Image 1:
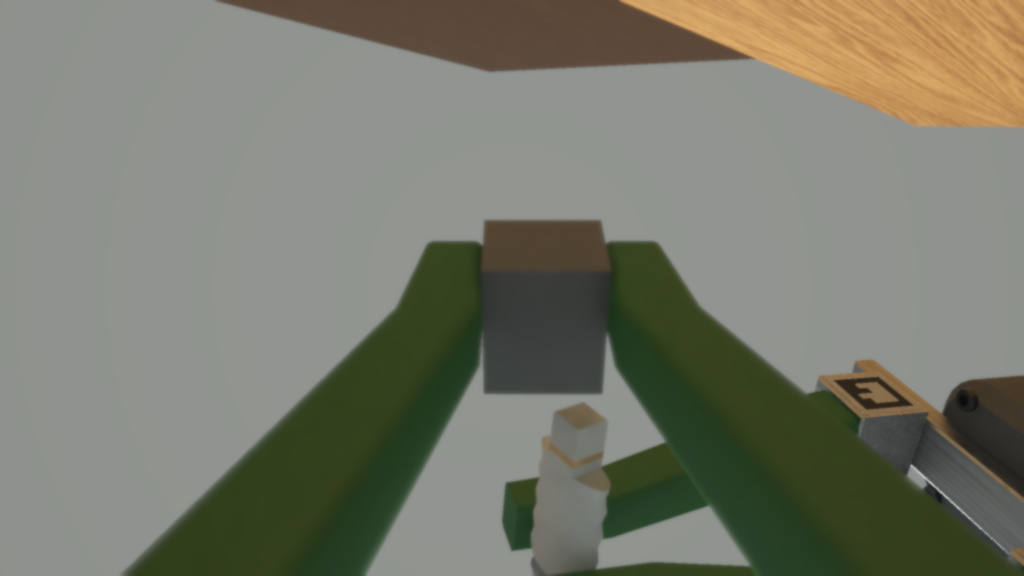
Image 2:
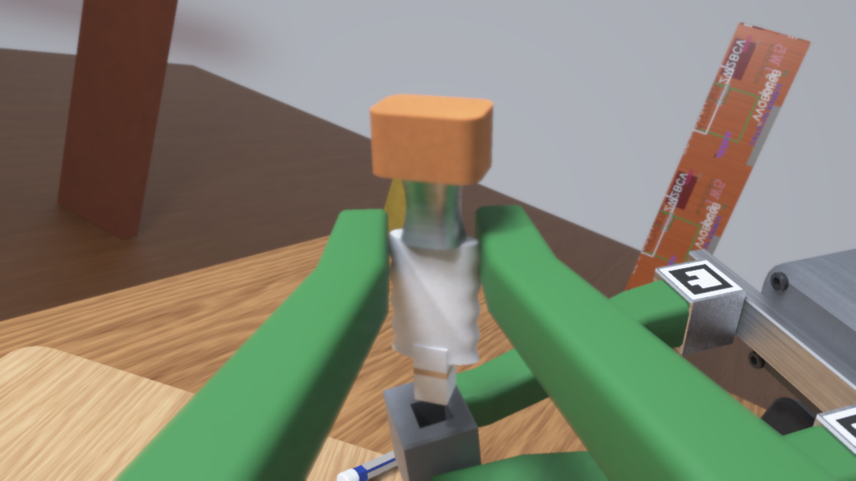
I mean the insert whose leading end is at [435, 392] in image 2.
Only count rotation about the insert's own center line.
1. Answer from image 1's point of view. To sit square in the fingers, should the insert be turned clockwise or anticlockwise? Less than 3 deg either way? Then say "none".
clockwise
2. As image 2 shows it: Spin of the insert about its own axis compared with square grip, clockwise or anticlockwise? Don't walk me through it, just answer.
clockwise
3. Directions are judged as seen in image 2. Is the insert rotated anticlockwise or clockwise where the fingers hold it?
clockwise
